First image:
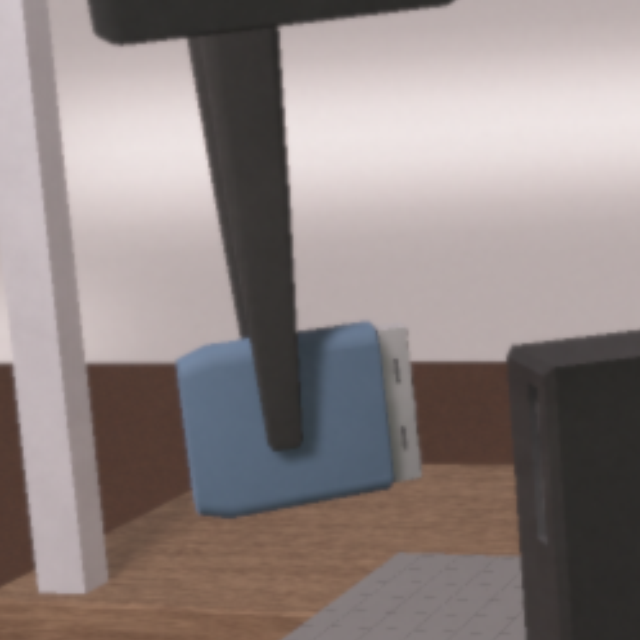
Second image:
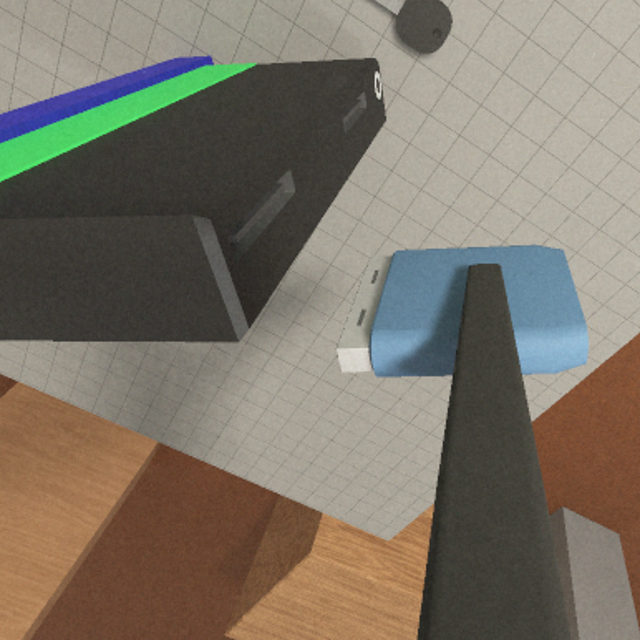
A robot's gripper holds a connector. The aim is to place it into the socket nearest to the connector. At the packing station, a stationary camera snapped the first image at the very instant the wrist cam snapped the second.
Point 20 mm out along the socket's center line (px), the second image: (352, 208)
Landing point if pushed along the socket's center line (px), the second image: (261, 307)
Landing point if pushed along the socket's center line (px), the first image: (509, 386)
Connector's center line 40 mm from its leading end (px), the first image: (218, 432)
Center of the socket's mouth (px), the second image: (266, 209)
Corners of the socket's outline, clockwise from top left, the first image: (527, 382), (537, 387), (547, 546), (537, 537)
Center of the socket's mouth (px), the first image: (537, 464)
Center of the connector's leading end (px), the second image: (357, 307)
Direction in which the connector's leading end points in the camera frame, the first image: [0.92, -0.13, 0.38]
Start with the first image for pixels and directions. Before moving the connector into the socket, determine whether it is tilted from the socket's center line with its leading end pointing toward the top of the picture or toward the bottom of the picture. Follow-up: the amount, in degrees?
Up, 2 degrees
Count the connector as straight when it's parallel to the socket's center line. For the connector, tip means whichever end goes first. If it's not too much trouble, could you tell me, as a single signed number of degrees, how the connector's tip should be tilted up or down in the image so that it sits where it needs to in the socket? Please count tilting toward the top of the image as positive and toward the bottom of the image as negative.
-2°
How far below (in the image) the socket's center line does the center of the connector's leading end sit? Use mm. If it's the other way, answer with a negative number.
-17.0
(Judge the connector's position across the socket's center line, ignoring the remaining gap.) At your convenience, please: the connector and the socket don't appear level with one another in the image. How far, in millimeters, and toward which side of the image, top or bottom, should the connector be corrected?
Toward the bottom, 17.0 mm
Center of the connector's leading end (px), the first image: (411, 399)
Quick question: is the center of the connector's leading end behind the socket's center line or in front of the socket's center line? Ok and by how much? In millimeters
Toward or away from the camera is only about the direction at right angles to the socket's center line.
Behind, 13.8 mm
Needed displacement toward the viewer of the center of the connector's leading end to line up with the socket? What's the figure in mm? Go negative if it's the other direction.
13.8
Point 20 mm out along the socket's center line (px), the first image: (443, 478)
